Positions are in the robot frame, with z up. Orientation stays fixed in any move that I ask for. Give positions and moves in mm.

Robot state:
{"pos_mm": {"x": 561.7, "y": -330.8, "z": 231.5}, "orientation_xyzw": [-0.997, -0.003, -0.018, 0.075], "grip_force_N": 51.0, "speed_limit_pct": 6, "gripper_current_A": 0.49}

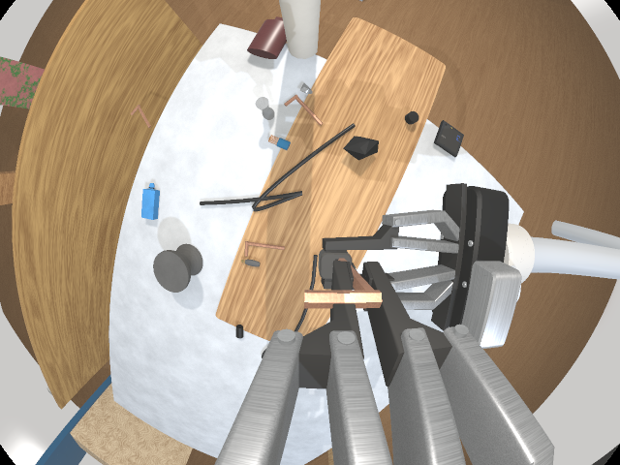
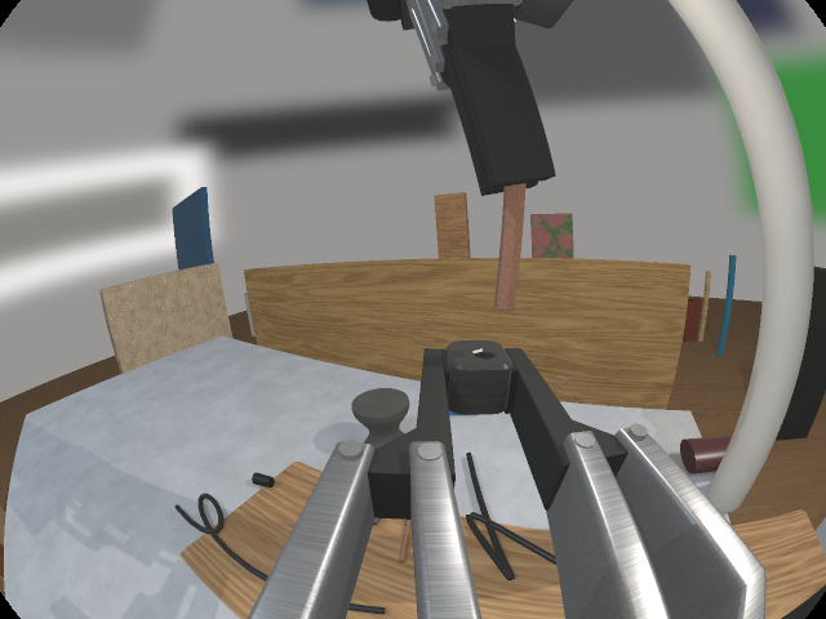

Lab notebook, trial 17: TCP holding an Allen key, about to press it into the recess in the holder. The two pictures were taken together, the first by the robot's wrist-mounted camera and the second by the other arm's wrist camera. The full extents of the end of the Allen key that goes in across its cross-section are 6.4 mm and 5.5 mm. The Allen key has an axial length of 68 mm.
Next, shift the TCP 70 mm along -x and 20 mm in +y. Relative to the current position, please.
{"x": -70.0, "y": 20.0, "z": 0.0}

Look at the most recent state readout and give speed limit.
6%
